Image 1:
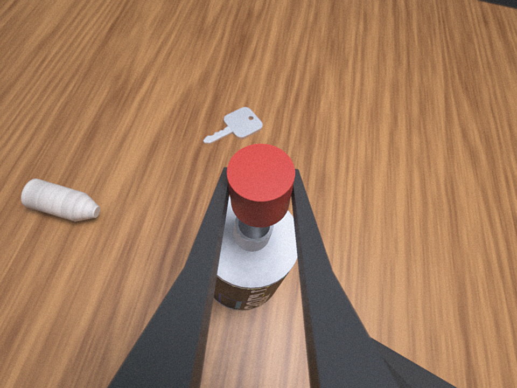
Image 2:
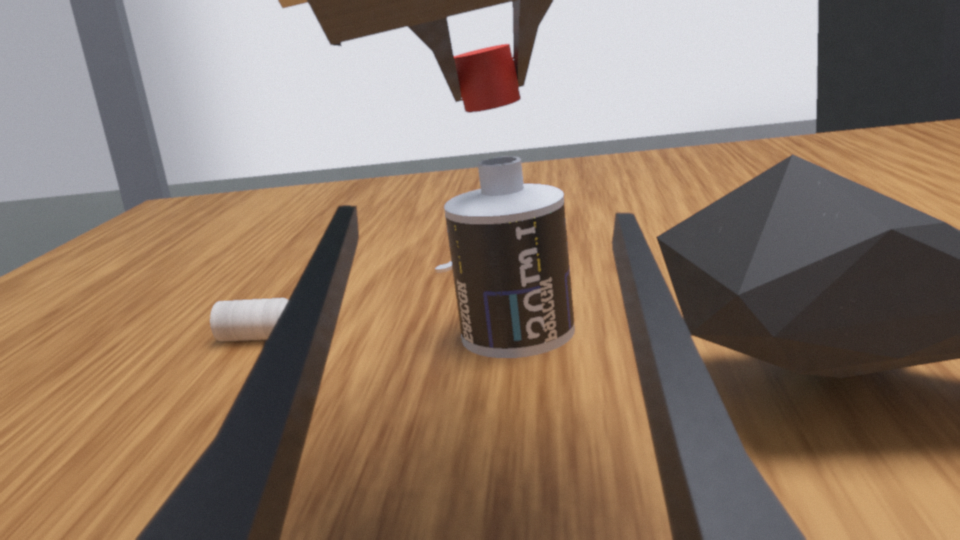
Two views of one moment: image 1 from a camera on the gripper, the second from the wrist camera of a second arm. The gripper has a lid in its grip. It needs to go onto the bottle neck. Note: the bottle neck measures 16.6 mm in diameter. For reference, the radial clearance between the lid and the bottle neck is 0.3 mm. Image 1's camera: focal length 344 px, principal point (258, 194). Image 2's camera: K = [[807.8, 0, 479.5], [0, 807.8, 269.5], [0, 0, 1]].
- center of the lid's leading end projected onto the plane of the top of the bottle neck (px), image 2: (499, 160)
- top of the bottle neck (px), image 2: (499, 160)
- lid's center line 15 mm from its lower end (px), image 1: (260, 179)
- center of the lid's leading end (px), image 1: (260, 200)
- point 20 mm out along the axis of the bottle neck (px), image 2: (493, 108)
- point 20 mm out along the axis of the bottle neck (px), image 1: (259, 202)

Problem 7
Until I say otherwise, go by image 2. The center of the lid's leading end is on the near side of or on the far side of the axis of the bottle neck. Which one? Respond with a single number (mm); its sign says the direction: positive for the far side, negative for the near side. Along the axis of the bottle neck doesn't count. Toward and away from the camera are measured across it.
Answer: 0.1
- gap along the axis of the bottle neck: 21.0 mm
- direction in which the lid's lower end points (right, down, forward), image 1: [-0.01, 0.48, 0.88]
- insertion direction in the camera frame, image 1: [-0.11, 0.47, 0.87]
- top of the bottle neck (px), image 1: (254, 223)
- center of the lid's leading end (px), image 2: (493, 105)
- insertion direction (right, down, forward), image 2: [0.12, 0.94, 0.32]
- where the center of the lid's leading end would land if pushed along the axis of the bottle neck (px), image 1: (254, 223)
